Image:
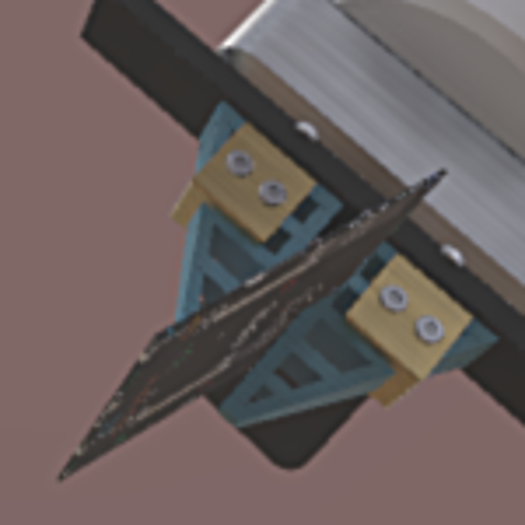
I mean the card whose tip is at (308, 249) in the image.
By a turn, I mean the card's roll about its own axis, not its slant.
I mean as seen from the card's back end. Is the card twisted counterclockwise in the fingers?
yes

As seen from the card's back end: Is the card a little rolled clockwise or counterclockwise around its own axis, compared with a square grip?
counterclockwise

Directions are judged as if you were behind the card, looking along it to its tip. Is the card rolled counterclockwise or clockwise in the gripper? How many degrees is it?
17 deg counterclockwise
